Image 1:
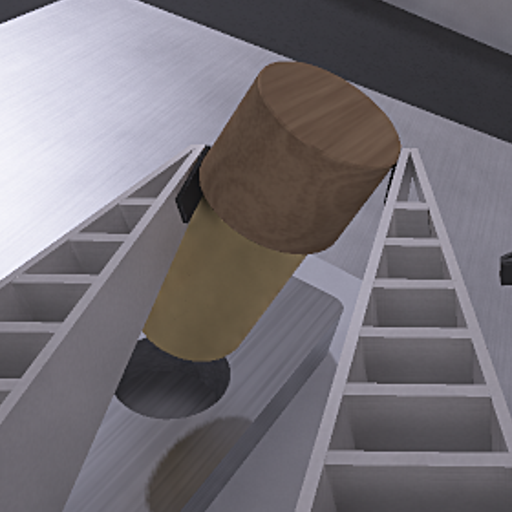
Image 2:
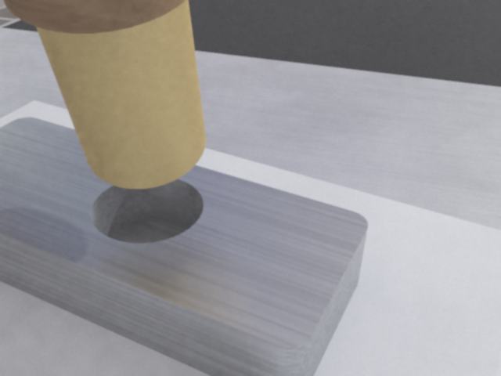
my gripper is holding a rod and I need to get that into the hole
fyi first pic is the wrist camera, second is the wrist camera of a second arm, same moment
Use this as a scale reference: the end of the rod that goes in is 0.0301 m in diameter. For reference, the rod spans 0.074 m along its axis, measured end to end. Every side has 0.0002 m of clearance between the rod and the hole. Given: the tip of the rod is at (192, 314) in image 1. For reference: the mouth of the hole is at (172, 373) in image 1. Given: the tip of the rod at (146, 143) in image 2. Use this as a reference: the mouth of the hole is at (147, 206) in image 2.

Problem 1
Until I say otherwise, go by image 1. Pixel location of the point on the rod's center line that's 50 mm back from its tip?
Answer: (284, 183)
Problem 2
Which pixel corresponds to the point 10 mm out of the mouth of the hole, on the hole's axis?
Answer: (179, 347)
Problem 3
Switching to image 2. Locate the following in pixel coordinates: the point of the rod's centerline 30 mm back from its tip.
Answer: (121, 41)
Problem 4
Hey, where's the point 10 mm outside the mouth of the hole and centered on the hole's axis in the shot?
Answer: (144, 176)
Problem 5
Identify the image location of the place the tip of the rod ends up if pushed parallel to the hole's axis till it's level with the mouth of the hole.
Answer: (153, 209)
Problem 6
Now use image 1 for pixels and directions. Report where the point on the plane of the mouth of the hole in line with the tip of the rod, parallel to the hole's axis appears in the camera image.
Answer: (178, 369)
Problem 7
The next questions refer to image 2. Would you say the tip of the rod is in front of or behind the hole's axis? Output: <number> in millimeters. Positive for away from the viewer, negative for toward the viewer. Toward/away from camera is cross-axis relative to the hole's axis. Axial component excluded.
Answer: -1.4
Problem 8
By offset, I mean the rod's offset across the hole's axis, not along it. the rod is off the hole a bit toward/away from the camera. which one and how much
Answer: toward, 1.4 mm
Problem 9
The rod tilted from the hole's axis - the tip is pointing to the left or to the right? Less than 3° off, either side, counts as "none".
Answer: right
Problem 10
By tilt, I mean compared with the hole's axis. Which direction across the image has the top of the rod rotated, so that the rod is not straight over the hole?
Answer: Left
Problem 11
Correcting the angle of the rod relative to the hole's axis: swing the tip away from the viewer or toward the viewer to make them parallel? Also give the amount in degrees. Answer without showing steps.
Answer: toward, 14°
